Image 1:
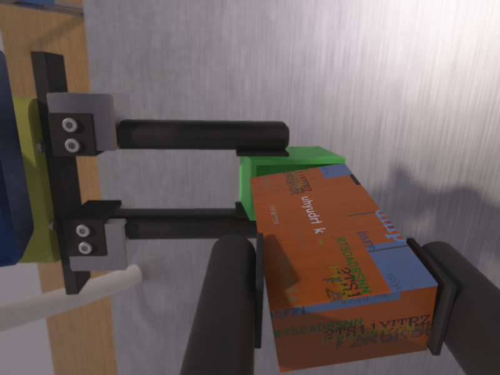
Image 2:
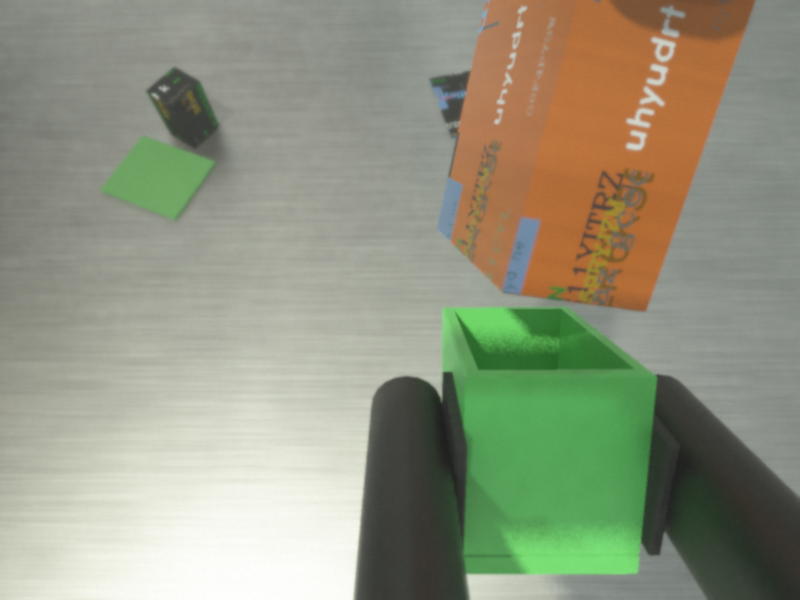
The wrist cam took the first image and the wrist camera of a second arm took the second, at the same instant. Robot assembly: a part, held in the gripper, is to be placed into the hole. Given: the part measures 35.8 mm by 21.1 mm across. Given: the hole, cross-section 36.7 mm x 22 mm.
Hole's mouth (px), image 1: (298, 189)
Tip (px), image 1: (298, 194)
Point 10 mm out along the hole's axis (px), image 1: (305, 196)
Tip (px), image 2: (524, 264)
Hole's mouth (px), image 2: (527, 333)
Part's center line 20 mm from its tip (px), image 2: (558, 137)
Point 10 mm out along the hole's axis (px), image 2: (530, 276)
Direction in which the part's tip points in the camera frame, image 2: [-0.19, 0.93, 0.31]
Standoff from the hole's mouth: 13 mm
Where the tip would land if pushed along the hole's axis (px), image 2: (521, 340)
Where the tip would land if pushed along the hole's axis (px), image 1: (289, 185)

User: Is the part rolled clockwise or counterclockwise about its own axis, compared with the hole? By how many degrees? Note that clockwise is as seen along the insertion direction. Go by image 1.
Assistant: 10° counterclockwise

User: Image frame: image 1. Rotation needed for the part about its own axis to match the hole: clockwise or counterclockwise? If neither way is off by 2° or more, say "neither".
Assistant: Clockwise

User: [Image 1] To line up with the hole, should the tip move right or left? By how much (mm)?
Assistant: 4 mm right

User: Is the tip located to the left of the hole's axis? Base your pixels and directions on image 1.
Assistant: Yes

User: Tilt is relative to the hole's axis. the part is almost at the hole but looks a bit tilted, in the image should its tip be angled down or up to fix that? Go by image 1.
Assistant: its tip should be angled down.

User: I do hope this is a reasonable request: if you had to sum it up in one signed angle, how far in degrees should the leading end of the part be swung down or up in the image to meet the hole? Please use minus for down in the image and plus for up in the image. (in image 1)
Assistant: -11°

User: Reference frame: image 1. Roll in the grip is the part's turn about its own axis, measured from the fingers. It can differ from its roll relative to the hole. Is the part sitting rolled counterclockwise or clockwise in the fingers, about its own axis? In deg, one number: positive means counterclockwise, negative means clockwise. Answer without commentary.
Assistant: 9

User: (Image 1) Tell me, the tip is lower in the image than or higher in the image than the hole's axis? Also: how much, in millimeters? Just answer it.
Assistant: 2 mm higher

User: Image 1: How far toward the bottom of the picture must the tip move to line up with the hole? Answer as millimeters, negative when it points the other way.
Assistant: 2

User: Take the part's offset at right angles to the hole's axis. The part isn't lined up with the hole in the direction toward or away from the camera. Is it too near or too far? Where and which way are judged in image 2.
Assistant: Too near

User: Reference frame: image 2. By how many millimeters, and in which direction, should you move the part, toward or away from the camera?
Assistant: 4 mm away from the camera
